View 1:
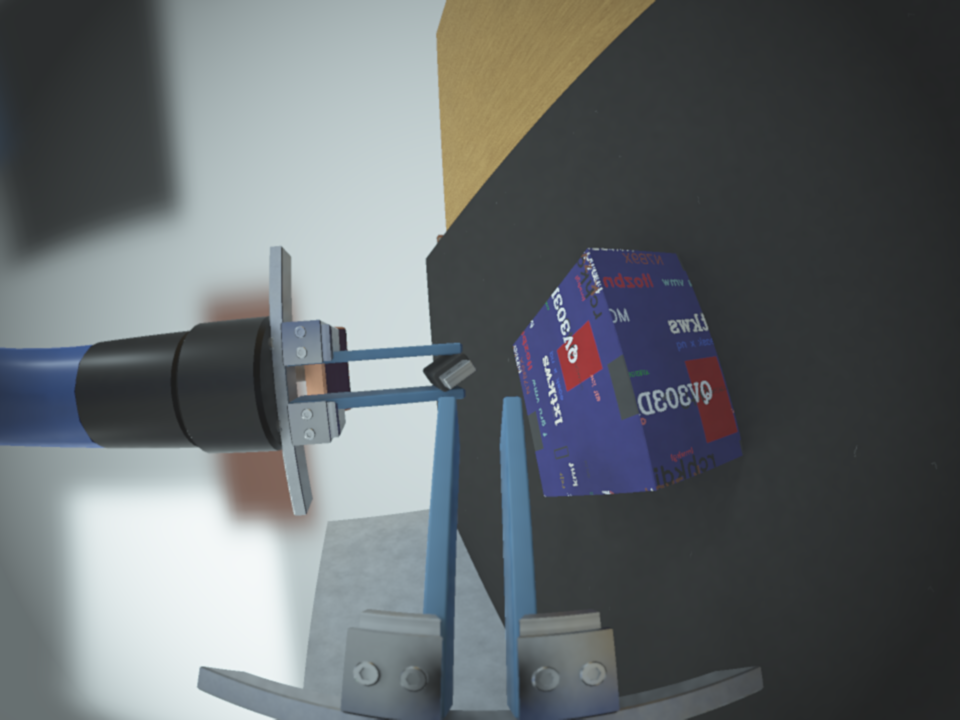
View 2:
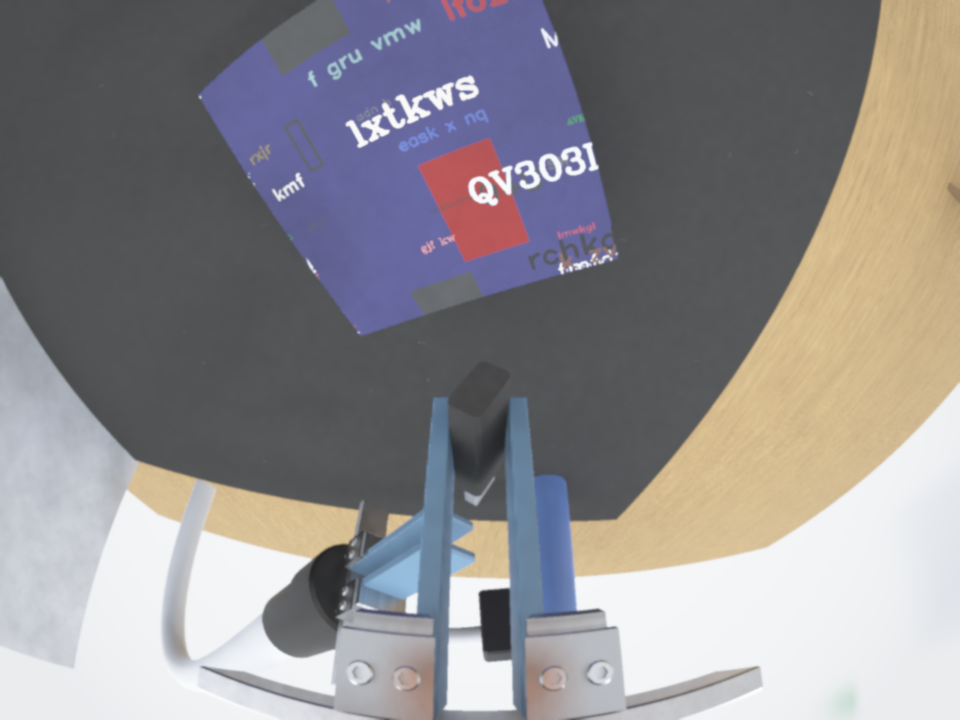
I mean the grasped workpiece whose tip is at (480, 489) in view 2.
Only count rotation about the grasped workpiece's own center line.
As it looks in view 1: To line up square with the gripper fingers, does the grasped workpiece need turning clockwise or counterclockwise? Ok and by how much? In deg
30.9 degrees clockwise
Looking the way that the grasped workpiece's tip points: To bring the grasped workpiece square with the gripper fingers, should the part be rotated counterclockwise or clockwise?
counterclockwise
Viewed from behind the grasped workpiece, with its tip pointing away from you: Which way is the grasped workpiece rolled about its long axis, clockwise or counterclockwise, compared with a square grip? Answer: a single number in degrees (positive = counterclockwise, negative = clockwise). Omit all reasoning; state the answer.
-30.9
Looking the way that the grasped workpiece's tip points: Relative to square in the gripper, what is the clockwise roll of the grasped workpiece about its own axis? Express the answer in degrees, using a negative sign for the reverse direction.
30.9
